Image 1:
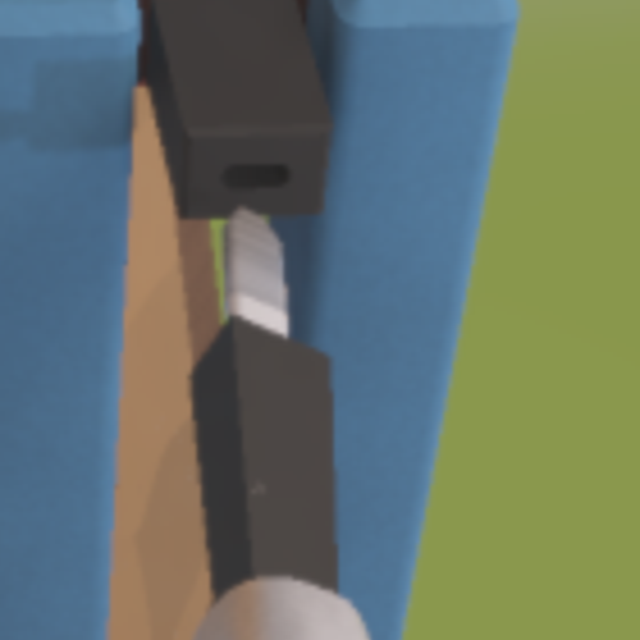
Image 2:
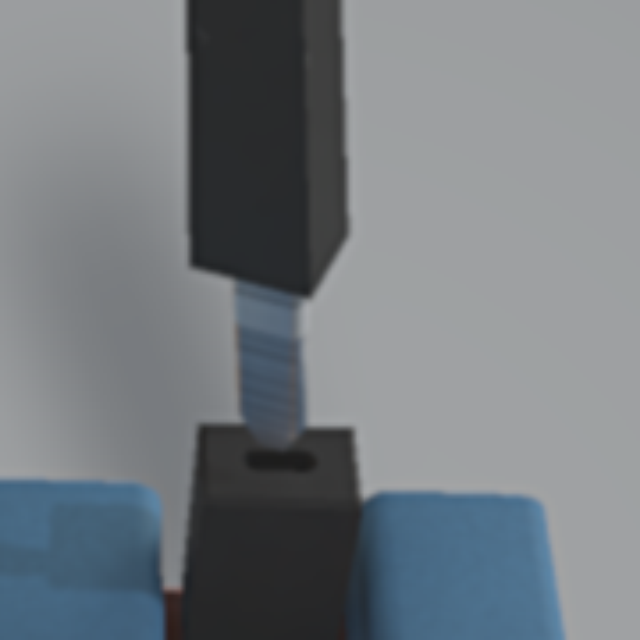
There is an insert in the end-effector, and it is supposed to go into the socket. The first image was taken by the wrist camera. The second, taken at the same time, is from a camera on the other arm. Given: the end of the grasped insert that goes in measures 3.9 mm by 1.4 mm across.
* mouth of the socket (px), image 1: (256, 176)
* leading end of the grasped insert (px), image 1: (249, 217)
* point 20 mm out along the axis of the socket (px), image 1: (315, 397)
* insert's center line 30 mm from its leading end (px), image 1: (274, 576)
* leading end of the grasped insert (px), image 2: (273, 443)
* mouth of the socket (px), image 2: (280, 460)
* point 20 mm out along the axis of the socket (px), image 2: (324, 161)
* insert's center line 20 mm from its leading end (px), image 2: (267, 137)
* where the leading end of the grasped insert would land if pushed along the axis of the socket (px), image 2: (268, 474)
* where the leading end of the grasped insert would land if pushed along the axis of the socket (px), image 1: (243, 192)
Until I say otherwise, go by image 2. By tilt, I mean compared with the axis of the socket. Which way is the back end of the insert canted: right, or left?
It's canted left.
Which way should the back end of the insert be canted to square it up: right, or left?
It should be canted right.
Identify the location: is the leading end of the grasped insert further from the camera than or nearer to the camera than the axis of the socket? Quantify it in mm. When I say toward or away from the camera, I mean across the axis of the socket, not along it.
nearer, 1.2 mm
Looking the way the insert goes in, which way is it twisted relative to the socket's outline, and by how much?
Clockwise, 25.6°
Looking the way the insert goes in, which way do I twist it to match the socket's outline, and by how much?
Counterclockwise, 25.6°
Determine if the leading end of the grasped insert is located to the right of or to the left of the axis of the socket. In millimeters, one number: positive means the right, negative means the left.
-0.5
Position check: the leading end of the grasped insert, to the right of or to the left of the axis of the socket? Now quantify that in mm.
left, 0.5 mm
